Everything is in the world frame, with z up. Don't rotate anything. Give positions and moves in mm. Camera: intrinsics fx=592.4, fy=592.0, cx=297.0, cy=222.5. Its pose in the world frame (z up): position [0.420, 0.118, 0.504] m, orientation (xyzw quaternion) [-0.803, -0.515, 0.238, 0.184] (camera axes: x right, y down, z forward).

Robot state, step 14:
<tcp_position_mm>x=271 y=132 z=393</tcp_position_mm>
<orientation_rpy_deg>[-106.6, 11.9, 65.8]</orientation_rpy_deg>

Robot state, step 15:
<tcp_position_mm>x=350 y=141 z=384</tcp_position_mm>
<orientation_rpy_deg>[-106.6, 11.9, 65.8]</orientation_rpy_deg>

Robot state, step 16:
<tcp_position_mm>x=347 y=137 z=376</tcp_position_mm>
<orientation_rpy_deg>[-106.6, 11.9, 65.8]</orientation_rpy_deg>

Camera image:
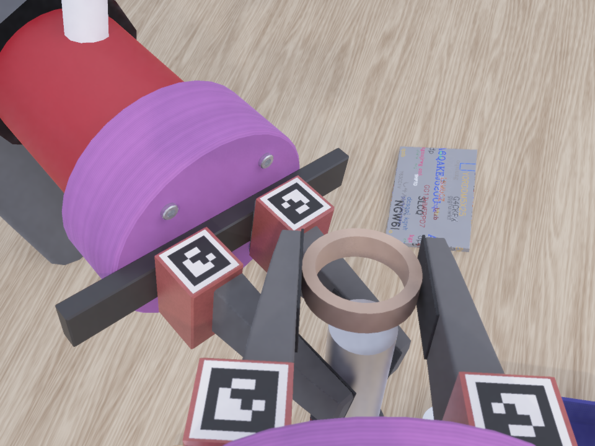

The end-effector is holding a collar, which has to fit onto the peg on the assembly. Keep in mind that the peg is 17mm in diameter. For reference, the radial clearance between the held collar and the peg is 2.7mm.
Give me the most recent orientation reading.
[-106.6, 11.9, 65.8]
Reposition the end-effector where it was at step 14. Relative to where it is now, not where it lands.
x=-76 y=-5 z=17
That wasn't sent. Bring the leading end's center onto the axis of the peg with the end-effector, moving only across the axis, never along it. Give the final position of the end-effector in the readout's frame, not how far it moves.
x=354 y=136 z=377
